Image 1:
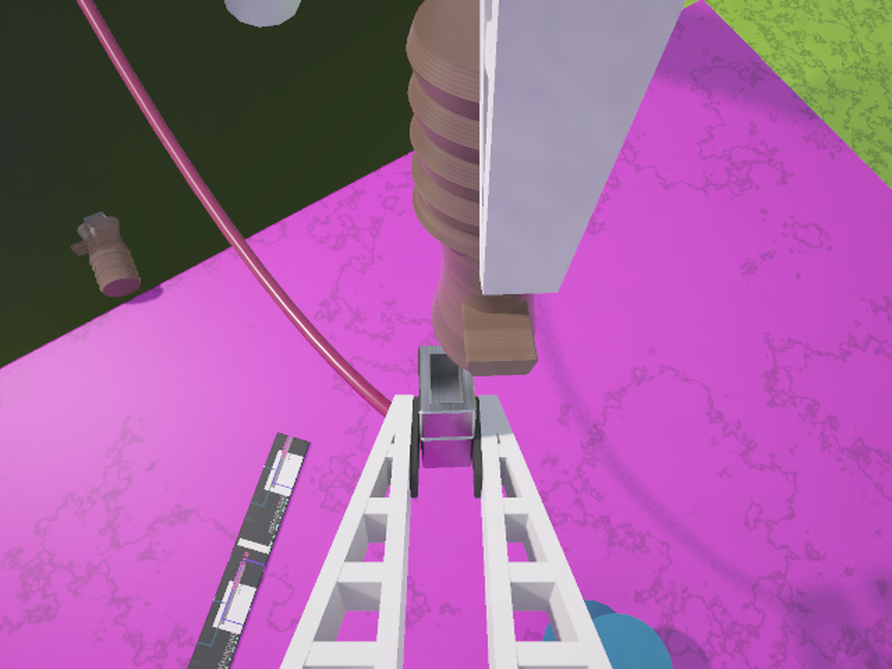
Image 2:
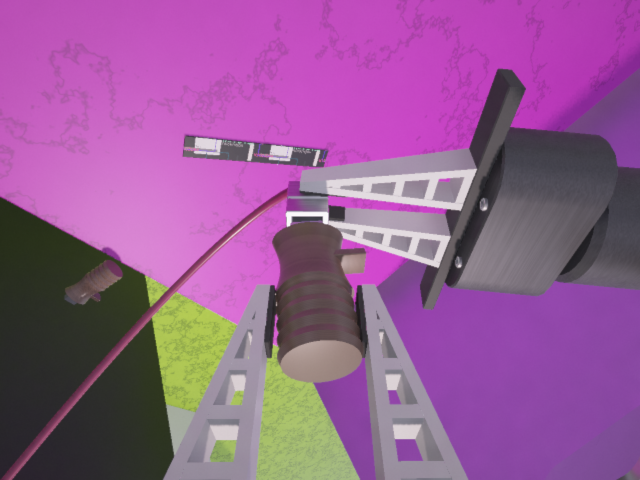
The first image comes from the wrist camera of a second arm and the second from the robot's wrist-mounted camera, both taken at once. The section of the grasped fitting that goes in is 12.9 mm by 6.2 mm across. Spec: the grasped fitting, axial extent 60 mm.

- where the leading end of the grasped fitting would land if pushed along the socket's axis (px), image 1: x=477, y=374
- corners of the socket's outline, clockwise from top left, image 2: x=291, y=216, x=322, y=216, x=322, y=228, x=292, y=227
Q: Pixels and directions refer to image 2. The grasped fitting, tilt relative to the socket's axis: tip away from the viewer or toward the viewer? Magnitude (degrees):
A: 0.6° away
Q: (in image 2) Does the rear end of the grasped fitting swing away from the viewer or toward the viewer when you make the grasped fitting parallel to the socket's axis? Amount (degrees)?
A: 0.6° away
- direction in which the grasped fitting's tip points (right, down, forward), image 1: [-0.02, 0.60, 0.80]
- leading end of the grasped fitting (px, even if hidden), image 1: x=480, y=340
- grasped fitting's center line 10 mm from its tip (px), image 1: x=484, y=308
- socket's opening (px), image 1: x=445, y=376
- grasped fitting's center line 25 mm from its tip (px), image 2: x=311, y=272
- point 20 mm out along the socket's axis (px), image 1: x=446, y=310
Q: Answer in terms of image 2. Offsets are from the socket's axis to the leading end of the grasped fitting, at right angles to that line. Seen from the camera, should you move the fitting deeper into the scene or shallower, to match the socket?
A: Deeper
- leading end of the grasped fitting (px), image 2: x=306, y=227
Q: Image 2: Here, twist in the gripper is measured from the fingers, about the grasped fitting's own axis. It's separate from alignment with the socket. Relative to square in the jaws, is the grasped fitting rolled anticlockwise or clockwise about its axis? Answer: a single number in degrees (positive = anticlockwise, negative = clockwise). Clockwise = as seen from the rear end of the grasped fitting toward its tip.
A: 0.0
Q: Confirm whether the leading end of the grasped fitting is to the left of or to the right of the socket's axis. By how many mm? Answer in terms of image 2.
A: 0.4 mm left
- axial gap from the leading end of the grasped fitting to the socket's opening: 10.9 mm
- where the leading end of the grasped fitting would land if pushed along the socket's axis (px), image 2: x=306, y=209
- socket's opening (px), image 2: x=307, y=222
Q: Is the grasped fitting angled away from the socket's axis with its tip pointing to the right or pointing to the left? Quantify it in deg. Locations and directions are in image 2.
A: 5.2° left
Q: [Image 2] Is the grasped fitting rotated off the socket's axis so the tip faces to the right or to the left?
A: left
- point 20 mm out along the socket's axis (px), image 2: x=306, y=255
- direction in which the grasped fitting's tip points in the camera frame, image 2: [-0.10, -0.68, 0.73]
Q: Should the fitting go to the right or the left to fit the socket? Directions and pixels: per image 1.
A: It should go to the left.
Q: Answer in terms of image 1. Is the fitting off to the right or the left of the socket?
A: It's off to the right.
